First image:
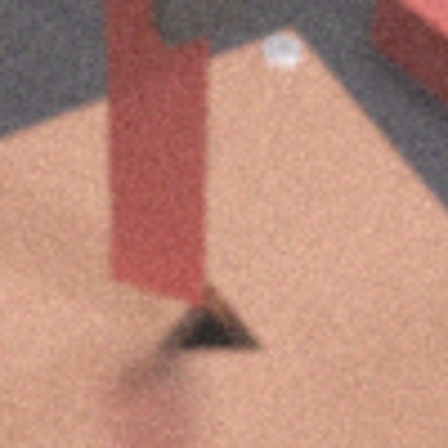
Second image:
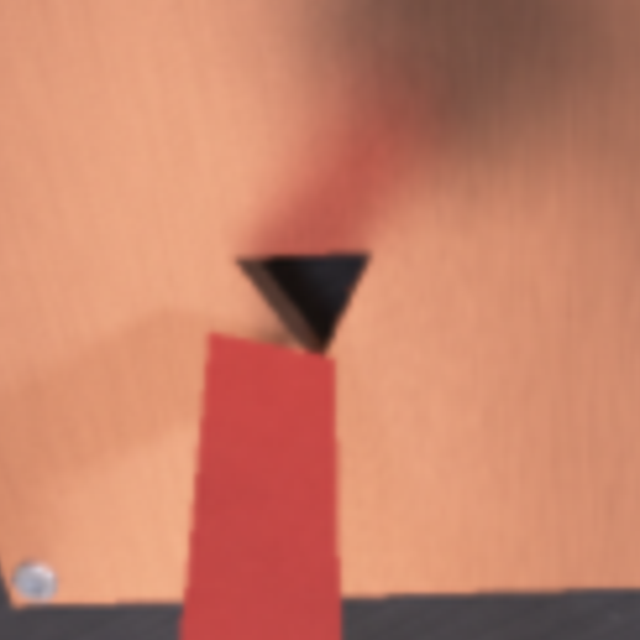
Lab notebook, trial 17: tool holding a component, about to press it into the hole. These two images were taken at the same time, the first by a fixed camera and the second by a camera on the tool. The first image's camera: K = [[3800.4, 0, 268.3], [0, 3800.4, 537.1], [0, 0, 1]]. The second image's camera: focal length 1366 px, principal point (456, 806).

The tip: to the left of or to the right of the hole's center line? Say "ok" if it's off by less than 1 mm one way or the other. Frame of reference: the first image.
Left
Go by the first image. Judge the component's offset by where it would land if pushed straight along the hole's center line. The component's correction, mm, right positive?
7.2 mm
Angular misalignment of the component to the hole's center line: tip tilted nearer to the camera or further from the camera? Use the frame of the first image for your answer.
Further
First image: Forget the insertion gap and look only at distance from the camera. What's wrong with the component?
Too far from the camera.
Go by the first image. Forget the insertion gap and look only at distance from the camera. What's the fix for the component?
Move it toward the camera.
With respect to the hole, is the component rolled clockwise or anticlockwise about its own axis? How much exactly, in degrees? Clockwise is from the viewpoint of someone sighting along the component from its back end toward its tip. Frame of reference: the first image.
19 degrees clockwise
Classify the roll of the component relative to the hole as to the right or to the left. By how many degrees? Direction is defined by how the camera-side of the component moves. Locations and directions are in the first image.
19 degrees left
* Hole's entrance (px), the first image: (210, 327)
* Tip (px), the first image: (166, 272)
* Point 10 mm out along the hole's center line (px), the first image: (211, 285)
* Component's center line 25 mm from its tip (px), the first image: (167, 176)
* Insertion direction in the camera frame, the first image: [-0.04, 0.63, 0.78]
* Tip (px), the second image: (266, 376)
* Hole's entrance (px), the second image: (308, 294)
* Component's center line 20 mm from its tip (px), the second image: (262, 469)
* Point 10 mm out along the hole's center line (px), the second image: (299, 330)
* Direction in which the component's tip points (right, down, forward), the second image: [-0.07, -0.76, 0.65]
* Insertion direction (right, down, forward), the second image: [0.03, -0.71, 0.70]
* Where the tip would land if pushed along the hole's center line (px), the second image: (277, 335)
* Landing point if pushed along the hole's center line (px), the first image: (165, 319)
